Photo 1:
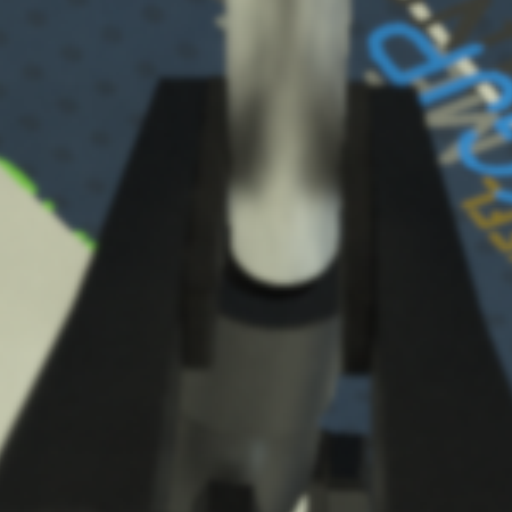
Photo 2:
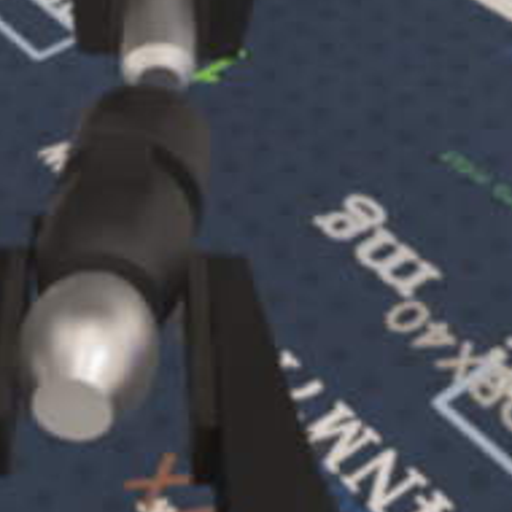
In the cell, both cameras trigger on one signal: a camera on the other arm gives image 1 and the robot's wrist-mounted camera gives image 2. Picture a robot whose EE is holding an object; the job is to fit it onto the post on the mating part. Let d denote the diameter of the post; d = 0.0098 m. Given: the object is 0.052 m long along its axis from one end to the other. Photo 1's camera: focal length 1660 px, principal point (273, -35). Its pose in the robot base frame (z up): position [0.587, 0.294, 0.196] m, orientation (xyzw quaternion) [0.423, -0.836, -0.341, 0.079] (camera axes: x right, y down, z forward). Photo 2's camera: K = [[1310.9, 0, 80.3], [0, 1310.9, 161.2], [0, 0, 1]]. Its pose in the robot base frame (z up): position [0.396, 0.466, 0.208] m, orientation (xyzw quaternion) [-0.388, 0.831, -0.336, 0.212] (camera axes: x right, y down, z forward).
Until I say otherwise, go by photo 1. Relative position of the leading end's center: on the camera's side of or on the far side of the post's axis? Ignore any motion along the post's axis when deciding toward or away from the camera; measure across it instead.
Far side

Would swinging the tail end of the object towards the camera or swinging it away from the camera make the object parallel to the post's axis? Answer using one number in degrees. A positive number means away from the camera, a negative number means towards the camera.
17

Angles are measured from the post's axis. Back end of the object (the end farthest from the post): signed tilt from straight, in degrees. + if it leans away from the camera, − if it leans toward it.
-17°

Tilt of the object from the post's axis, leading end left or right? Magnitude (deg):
Right, 9 degrees

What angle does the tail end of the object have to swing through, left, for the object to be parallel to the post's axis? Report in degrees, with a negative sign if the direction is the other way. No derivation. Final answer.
-9
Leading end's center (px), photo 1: (267, 265)
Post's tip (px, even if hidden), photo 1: (284, 250)
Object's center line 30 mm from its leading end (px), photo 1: (224, 482)
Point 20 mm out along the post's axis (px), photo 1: (282, 362)
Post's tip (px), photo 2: (158, 80)
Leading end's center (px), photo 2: (144, 145)
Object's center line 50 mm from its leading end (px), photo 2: (75, 397)
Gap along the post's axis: 8.3 mm
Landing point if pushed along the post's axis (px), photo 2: (144, 99)
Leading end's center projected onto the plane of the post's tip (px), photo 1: (268, 216)

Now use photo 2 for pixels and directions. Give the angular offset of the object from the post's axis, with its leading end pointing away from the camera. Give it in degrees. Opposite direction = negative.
18
